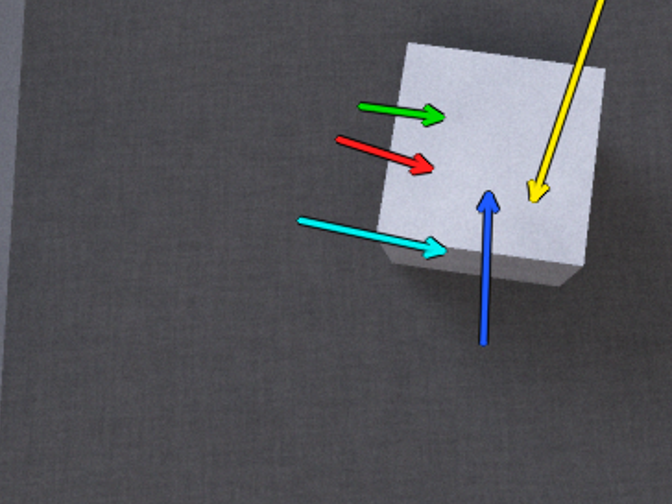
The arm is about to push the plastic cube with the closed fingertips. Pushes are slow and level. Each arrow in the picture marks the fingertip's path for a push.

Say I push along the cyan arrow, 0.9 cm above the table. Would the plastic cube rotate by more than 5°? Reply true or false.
true
